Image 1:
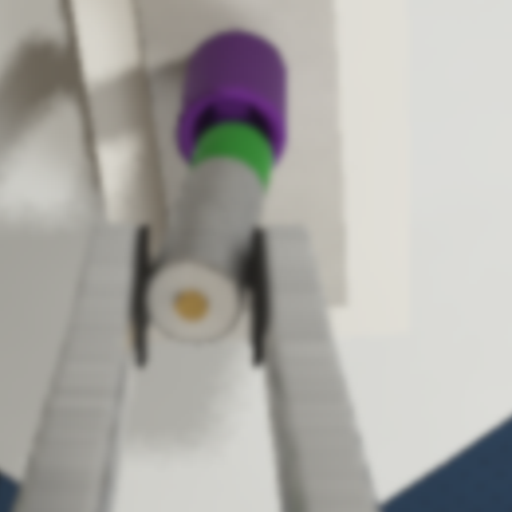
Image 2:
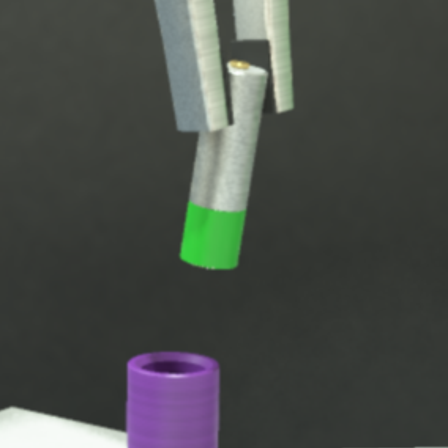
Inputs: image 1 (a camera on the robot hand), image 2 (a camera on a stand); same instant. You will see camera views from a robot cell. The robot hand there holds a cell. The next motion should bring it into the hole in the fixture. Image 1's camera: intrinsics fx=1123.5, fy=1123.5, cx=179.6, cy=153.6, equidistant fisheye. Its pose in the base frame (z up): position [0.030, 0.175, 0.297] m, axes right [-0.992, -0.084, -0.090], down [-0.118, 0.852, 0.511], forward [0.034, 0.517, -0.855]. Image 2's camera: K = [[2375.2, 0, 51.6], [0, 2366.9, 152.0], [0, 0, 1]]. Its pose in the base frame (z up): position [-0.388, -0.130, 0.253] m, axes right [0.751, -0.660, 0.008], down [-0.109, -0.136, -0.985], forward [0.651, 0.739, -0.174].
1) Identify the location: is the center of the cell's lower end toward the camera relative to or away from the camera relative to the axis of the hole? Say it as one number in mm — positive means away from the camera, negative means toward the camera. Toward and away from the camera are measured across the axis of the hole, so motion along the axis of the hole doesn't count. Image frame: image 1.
-13
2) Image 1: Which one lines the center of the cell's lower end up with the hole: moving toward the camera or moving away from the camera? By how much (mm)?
away, 13 mm
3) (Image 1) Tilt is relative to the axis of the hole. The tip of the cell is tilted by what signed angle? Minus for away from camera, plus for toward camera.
-6.2°
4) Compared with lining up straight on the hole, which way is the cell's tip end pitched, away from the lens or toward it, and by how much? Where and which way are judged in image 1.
Away from the lens, 6.2°
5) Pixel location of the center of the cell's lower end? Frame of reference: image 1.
x=234, y=159
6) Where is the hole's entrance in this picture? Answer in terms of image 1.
x=230, y=138
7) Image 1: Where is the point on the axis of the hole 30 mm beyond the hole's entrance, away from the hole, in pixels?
x=222, y=218
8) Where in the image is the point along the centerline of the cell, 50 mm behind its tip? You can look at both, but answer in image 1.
x=192, y=303
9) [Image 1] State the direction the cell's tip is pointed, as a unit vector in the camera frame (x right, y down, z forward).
[0.16, -0.41, 0.90]
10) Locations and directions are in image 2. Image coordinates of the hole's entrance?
x=173, y=363
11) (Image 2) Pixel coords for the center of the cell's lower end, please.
x=208, y=261
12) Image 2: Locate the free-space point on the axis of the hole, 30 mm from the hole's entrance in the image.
x=175, y=249
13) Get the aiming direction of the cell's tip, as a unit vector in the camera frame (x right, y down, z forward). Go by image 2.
[-0.14, 0.97, 0.20]
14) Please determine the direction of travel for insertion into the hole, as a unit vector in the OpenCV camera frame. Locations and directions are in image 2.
[-0.01, 0.98, 0.17]
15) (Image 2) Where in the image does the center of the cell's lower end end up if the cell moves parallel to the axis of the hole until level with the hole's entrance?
x=206, y=374
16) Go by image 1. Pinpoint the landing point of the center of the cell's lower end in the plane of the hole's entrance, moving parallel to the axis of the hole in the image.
x=241, y=85
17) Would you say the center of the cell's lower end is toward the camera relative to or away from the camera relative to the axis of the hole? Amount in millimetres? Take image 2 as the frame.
toward, 9 mm
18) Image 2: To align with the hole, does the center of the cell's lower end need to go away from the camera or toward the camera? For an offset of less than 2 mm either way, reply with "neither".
away
